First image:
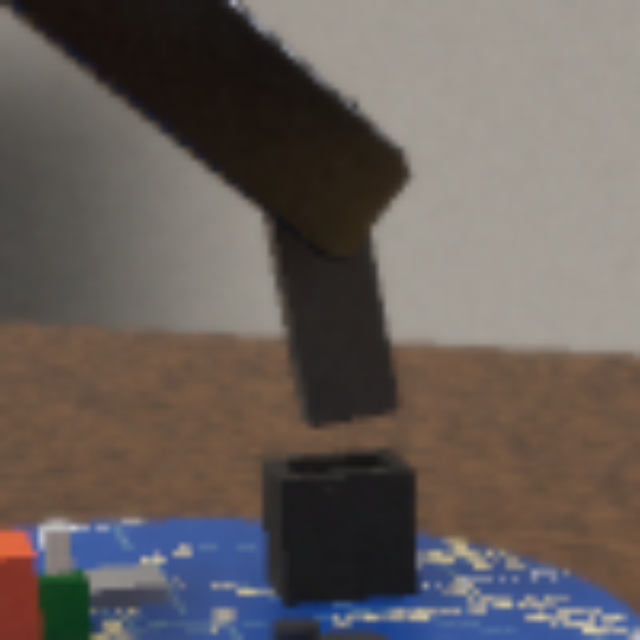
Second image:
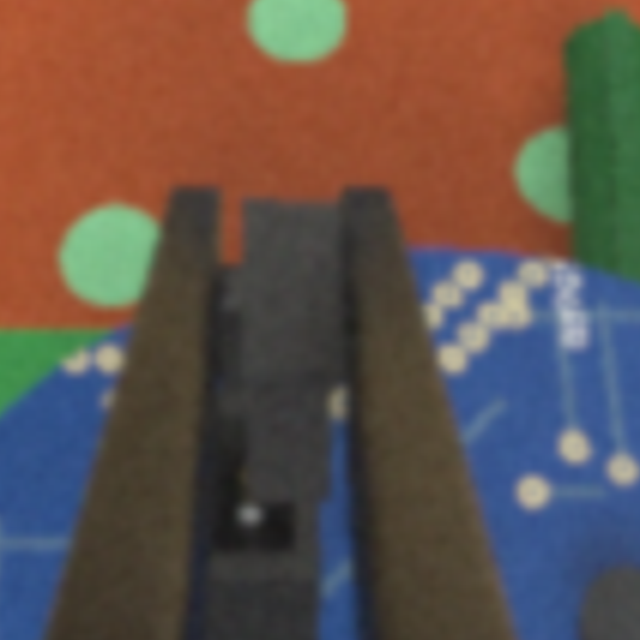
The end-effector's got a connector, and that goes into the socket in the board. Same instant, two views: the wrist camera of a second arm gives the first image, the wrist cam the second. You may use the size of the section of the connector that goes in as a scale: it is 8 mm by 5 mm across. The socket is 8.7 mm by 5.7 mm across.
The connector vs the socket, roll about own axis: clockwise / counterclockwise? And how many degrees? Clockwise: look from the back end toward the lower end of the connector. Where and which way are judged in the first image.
clockwise, 0.8°
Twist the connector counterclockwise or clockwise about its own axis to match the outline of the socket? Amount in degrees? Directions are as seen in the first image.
counterclockwise, 0.8°
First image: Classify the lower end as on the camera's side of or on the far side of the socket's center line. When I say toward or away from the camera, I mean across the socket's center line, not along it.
camera's side
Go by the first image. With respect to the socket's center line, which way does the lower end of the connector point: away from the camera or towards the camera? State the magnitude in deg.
away, 1.7°
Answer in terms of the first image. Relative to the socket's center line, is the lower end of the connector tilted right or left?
right
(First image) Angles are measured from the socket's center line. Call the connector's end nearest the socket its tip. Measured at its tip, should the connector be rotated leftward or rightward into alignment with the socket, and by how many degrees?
Leftward, 8.0°
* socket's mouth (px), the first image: (336, 463)
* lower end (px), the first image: (350, 415)
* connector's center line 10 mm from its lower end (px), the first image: (330, 300)
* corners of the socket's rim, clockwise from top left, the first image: (281, 460), (377, 453), (392, 467), (294, 474)
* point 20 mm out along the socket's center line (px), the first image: (328, 233)
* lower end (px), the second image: (289, 435)
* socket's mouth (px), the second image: (249, 483)
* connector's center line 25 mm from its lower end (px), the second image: (291, 290)
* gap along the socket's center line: 0.005 m
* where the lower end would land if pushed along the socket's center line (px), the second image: (289, 470)
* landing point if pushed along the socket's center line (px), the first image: (352, 469)
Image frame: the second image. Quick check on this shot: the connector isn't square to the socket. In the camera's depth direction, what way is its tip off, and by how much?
Away from the camera, 8.2°
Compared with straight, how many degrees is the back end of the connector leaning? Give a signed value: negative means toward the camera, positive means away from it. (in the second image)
-8.2°
